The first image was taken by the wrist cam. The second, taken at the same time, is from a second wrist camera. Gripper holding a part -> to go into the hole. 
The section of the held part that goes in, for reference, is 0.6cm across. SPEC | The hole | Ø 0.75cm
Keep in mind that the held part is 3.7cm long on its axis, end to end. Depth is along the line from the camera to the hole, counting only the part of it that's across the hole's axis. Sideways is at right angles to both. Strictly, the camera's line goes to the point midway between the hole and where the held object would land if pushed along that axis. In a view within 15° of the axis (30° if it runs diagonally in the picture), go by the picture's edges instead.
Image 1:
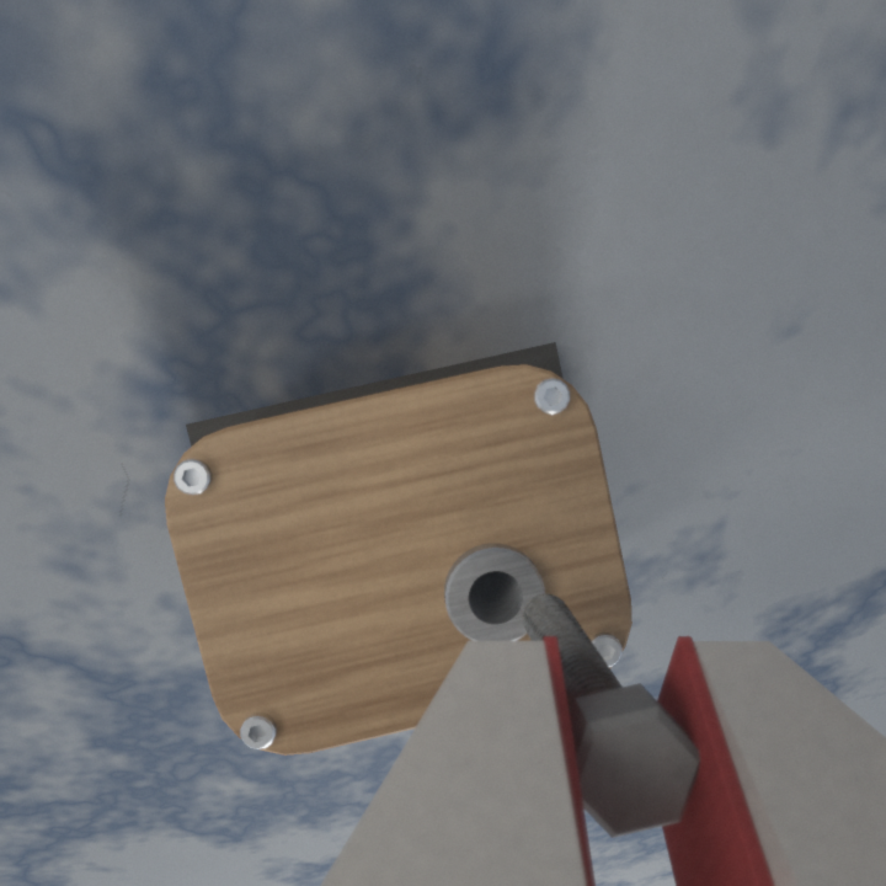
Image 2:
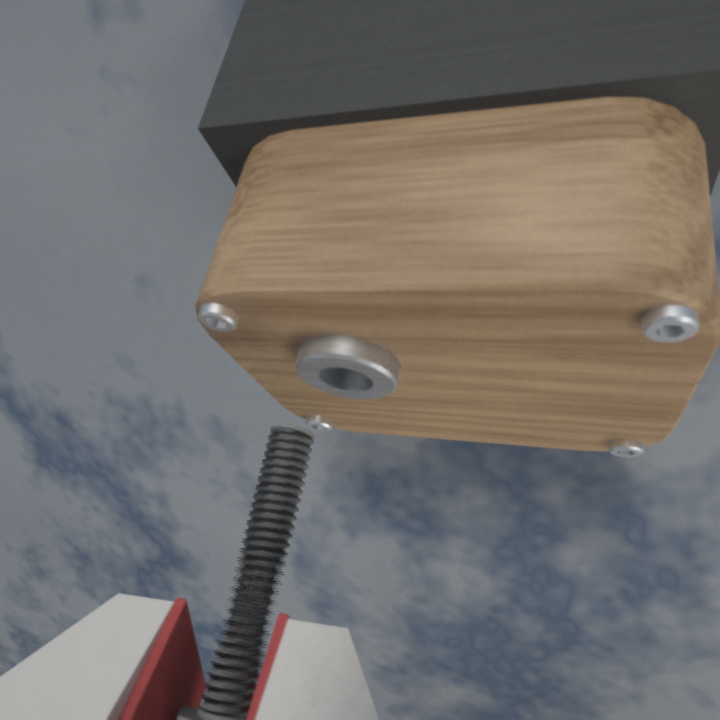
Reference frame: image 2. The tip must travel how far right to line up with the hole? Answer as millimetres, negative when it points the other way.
5

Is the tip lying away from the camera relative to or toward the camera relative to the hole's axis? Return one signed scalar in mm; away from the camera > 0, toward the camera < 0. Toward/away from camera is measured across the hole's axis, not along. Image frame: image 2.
1

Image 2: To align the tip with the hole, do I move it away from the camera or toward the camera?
Toward
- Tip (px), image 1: [545, 615]
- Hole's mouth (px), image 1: [495, 597]
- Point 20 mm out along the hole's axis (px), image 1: [517, 653]
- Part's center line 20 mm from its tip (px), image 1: [583, 682]
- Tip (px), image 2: [293, 431]
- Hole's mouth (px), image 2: [345, 379]
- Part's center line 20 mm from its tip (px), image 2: [253, 597]
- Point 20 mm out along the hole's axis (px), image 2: [313, 533]
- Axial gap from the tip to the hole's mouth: 8 mm
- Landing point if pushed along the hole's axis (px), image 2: [306, 374]
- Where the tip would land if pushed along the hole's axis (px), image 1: [534, 596]
